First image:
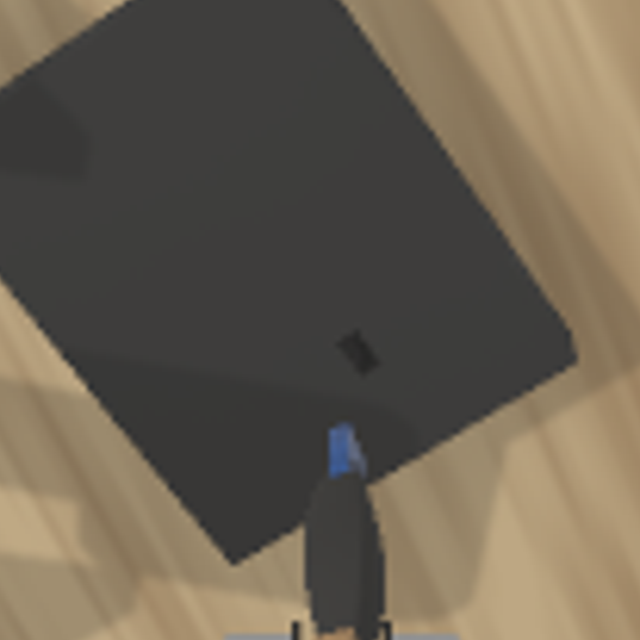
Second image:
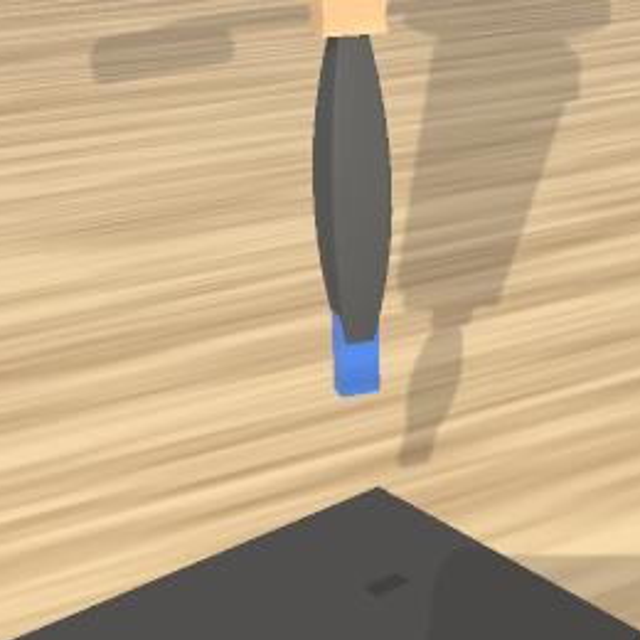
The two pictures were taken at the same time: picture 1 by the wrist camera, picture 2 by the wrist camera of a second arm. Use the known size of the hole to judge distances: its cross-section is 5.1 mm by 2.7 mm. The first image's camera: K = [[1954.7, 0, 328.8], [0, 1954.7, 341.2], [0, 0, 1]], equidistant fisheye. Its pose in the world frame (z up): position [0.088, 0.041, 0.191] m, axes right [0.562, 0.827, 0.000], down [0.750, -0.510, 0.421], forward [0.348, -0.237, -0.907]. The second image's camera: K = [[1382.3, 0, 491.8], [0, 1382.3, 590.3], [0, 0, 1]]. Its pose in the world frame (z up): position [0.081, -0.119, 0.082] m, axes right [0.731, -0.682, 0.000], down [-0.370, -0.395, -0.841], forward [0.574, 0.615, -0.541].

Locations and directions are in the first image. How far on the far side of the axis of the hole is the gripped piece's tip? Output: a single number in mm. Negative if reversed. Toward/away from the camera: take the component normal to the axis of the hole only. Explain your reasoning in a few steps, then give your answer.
The first image: tip at (346, 444), hole at (358, 353)
The second image: tip at (357, 390), hole at (387, 584)
Let g be the gap along the axis, d the offset away from the first image's camera, and s the offset to the right in the first image
s ≈ -1.5 mm
In the first image it looks 9.0 mm out along the axis: 0.43 g + 0.9 d + 0.01 s = 9.0
In the second image it looks 21.1 mm out along the axis: 0.84 g + 0.05 d + 0.53 s = 21.1
Solving: g = 26.2 mm, d = -2.5 mm
Final answer: -2.5
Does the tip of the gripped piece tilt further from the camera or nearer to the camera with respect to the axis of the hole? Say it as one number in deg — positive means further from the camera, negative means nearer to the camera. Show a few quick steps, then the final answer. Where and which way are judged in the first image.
If it were straight, the gripped piece would be seen about 28° from end-on
It's seen about 30° from end-on
Its rear end leans 30 - 28 = 2° further from the camera, so its tip points nearer to the camera
Final answer: -2
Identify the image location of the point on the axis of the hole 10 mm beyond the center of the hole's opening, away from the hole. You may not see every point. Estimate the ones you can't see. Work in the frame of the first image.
(360, 393)
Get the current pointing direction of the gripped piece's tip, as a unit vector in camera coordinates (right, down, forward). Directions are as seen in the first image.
[0.01, -0.45, 0.89]
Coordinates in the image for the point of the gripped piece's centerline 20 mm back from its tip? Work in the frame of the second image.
(352, 208)
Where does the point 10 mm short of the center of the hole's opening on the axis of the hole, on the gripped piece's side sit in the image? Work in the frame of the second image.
(383, 511)
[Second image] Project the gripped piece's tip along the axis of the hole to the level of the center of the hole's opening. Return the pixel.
(368, 593)
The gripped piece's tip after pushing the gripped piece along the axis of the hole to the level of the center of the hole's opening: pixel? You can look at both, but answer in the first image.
(344, 334)
